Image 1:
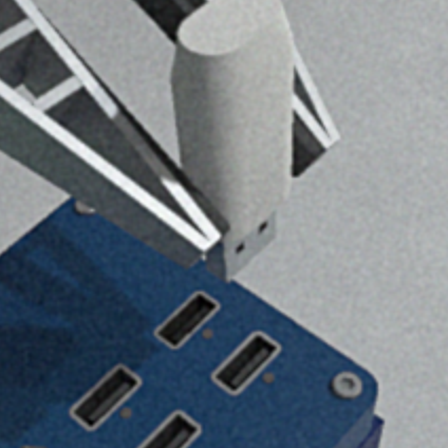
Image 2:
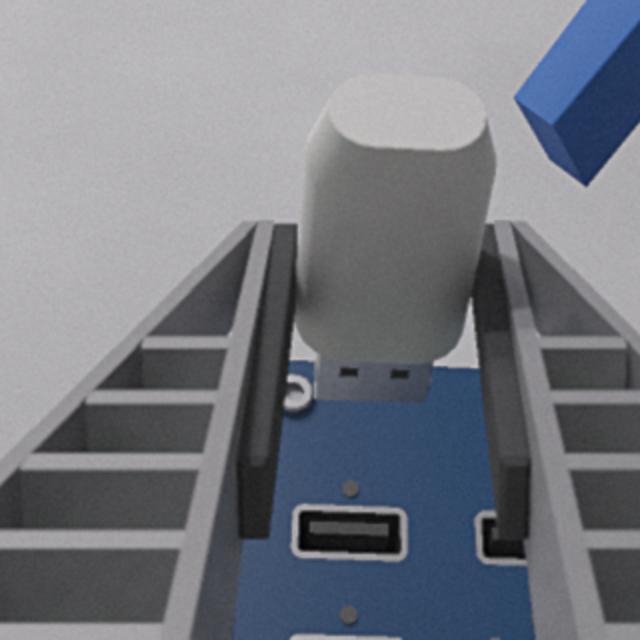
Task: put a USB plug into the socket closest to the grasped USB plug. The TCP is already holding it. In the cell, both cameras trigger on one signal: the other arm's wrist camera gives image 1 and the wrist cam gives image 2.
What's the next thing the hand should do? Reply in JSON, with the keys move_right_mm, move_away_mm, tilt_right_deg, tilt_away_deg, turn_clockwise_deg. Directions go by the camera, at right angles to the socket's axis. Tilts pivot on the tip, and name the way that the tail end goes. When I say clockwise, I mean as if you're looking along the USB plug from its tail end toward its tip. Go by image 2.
{"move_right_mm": 0.1, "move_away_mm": 0.0, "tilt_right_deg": 0, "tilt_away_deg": 0, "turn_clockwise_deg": 0}
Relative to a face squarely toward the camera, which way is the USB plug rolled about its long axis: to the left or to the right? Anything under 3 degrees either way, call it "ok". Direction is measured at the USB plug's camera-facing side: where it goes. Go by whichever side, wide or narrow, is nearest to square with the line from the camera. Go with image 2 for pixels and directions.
Right
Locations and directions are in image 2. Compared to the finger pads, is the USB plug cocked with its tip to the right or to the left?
Left
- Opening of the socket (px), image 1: (246, 362)
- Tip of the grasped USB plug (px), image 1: (241, 253)
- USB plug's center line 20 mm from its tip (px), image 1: (237, 164)
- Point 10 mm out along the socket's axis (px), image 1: (245, 334)
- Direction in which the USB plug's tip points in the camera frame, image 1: [0.09, 0.57, 0.82]
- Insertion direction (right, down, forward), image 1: [0.09, 0.56, 0.82]
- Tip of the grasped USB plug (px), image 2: (370, 383)
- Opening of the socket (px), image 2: (349, 532)
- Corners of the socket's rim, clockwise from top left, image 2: (298, 509), (401, 513), (401, 555), (296, 551)
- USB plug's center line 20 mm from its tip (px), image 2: (385, 273)
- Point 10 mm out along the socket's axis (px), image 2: (355, 491)
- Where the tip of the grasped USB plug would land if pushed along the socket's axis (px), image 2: (349, 532)
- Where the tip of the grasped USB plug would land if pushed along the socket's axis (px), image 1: (246, 362)
